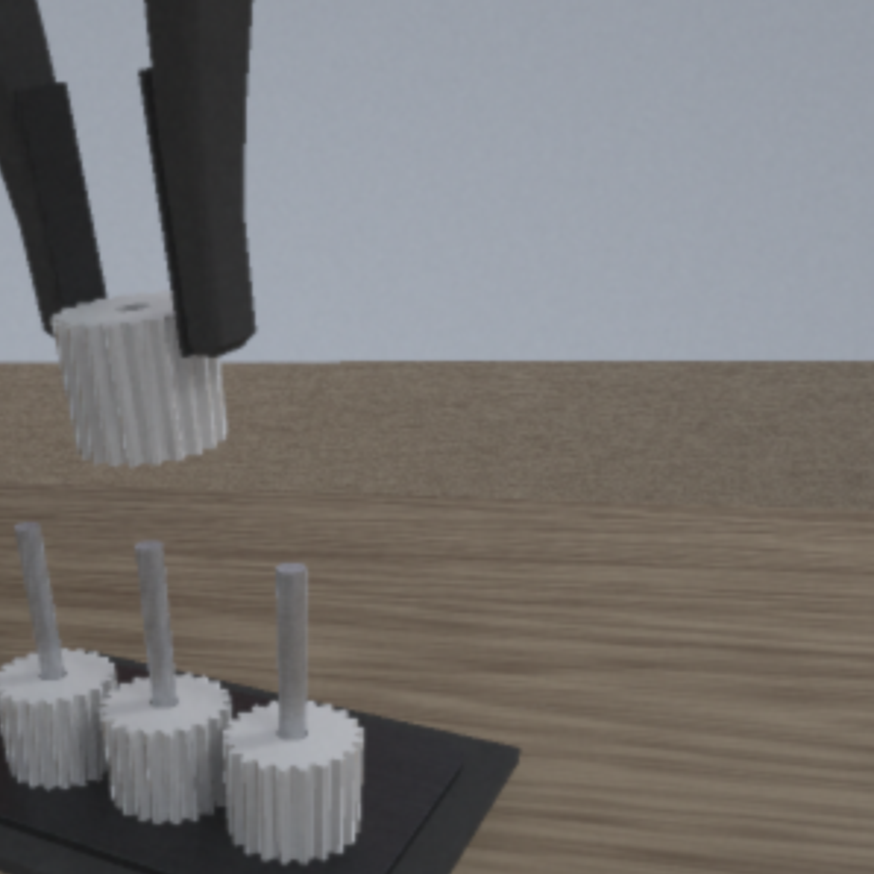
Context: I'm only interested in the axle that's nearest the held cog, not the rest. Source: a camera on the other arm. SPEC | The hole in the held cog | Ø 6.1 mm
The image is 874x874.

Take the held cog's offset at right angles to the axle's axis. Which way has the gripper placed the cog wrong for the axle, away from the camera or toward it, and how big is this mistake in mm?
Away from the camera, 6.0 mm.

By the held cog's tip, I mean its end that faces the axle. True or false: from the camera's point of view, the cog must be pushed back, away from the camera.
False

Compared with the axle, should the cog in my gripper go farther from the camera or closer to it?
It should go closer to the camera.

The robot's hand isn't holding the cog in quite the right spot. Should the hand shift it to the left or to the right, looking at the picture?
It should shift it to the left.

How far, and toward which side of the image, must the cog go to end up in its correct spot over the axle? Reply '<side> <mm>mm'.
left 2.6mm

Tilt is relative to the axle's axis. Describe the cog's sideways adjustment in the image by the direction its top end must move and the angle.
Right, 4°

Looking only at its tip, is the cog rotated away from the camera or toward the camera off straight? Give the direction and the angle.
Away from the camera, 4°

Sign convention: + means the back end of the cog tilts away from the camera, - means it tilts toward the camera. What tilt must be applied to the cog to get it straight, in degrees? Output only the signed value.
+4
